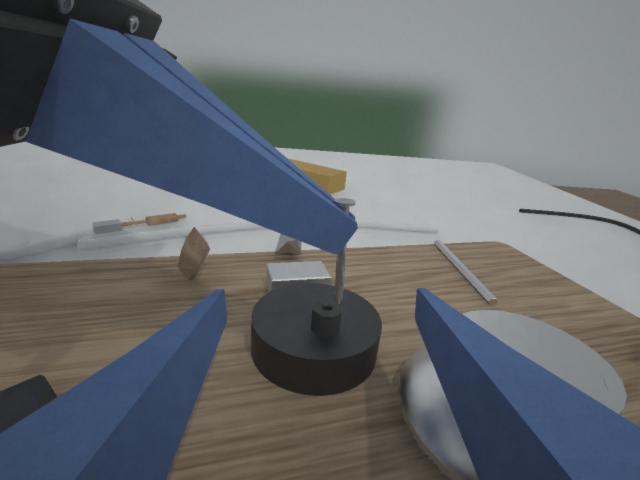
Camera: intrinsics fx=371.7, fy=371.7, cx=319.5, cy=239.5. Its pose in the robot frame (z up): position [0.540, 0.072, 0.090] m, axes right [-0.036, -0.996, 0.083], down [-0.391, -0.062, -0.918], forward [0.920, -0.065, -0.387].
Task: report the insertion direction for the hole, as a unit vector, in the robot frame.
[0.00, 0.00, -1.00]
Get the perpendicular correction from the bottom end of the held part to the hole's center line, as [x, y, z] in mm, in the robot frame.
[10.1, 2.5, 0.0]
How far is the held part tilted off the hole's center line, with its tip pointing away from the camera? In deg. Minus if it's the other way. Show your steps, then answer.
Tip at (337, 307)
30 mm back along its center line: (343, 227)
If it were straight, that would be at (346, 229)
The difference has a component of 1.2 px farther from the camera
At about 1.08 px/mm, that's 1.2 / 1.08 = 1.1 mm
Its rear end leans asin(1.1 / 30) = 2° that way, so its tip points closer to the camera
So: -2
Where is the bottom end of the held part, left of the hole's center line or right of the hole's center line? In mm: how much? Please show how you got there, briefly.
Tip at (337, 307), hole at (327, 307)
Gap along the axis ≈ 6.6 mm
Pushed straight in, it lands at (335, 323)
Its miss has a component of 10.0 px right
Scale that way ≈ 2.67 px/mm
Offset = 10.0 / 2.67 = 3.7 mm
So: 3.7 mm right
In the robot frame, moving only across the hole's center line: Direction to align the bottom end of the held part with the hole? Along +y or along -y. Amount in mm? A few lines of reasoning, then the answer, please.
Move right ≈ -3.8 mm, along [-0.13, -0.99, 0.00]
Move farther from the camera ≈ 9.7 mm, along [0.99, -0.13, 0.00]
y: -3.8 × -0.99 + 9.7 × -0.13 = 2.5 mm
So: 2.5 mm +y
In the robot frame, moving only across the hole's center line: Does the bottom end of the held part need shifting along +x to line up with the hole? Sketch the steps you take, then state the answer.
Move right ≈ -3.8 mm, along [-0.13, -0.99, 0.00]
Move farther from the camera ≈ 9.7 mm, along [0.99, -0.13, 0.00]
x: -3.8 × -0.13 + 9.7 × 0.99 = 10.1 mm
So: Yes
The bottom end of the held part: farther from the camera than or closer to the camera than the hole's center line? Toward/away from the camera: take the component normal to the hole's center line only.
Closer
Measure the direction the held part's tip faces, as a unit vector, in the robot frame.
[-0.04, -0.04, -1.00]
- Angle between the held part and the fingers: 59 degrees
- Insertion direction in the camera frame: [-0.08, 0.92, 0.39]
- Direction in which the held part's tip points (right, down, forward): [-0.04, 0.94, 0.35]
